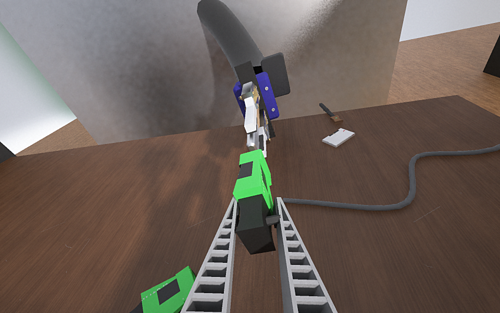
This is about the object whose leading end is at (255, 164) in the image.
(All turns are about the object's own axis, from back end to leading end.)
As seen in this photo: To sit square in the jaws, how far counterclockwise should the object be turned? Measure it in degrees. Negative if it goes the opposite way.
-21

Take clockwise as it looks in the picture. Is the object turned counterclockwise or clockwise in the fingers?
Counterclockwise

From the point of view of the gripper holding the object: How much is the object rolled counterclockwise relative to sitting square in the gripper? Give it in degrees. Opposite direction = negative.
21

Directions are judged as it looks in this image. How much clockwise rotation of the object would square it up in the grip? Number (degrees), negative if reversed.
21
